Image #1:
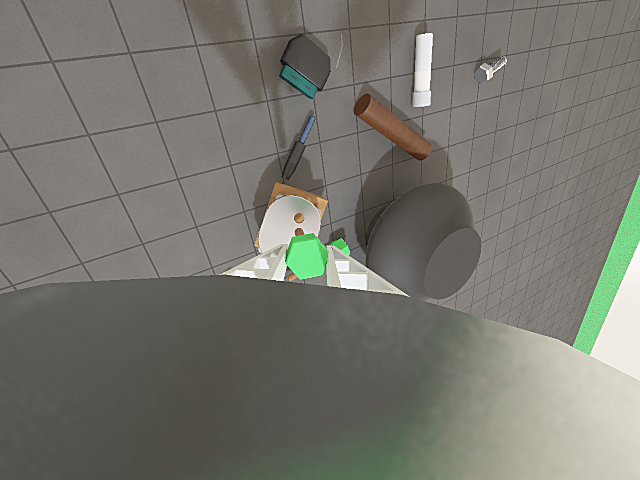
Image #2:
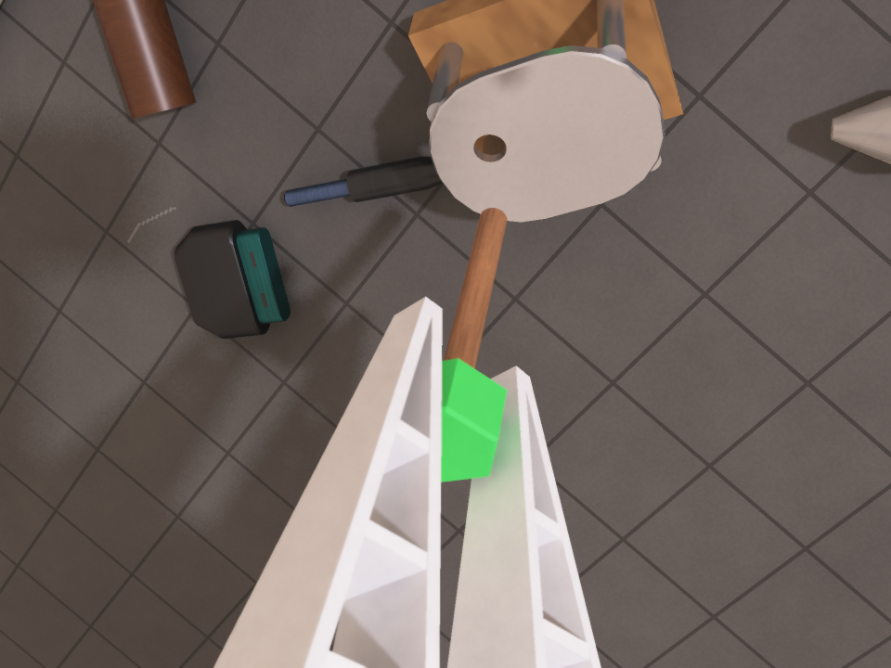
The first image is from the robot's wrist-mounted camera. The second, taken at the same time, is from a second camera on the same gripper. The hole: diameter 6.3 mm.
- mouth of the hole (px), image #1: [299, 218]
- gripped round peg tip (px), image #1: [298, 232]
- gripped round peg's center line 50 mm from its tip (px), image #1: [307, 258]
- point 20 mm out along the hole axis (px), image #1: [299, 225]
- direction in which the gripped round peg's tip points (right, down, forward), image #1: [-0.13, -0.22, 0.97]
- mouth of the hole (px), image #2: [490, 148]
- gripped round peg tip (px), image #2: [493, 217]
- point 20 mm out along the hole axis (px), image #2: [481, 215]
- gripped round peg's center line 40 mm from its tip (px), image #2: [453, 388]
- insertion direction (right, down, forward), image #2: [0.10, -0.72, 0.68]
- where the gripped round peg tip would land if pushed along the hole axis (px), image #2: [502, 140]
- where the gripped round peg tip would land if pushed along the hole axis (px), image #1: [299, 223]

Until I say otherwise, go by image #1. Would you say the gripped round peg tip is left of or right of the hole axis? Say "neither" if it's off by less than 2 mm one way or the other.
neither

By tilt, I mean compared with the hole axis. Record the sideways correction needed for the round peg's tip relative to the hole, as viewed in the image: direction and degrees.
Right, 4°

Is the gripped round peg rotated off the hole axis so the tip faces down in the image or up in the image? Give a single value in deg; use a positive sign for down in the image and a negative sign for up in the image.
+2

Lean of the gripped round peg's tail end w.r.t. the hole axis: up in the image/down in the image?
up

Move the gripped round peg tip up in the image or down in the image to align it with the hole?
up

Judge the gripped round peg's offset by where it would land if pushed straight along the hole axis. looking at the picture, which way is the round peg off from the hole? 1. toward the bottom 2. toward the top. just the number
1

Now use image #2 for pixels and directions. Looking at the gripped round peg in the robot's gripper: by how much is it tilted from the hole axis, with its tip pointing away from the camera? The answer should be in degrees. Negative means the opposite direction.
+1

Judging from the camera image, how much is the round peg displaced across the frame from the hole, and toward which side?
2 mm toward the right

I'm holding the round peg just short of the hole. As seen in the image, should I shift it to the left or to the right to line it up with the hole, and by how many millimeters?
To the left, 2 mm
